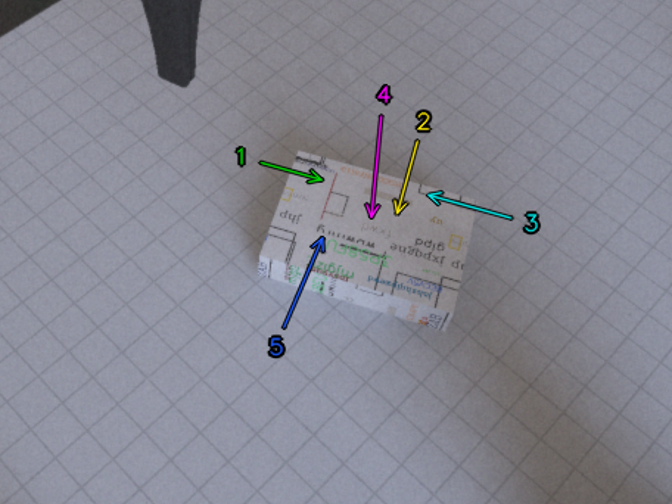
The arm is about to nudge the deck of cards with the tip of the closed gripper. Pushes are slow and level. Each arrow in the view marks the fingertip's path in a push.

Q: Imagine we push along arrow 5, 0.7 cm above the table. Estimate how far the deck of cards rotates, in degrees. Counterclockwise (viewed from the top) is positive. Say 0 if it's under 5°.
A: -23
